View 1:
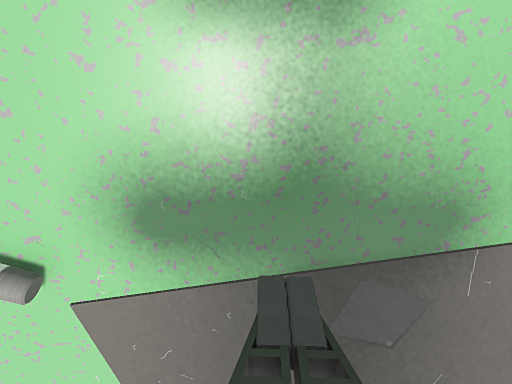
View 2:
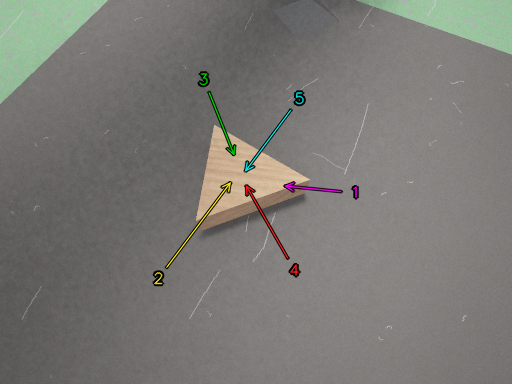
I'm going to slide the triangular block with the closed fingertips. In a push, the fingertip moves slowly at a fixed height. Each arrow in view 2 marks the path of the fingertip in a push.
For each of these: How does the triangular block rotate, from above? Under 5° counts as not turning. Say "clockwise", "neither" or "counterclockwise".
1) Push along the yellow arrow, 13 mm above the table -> clockwise
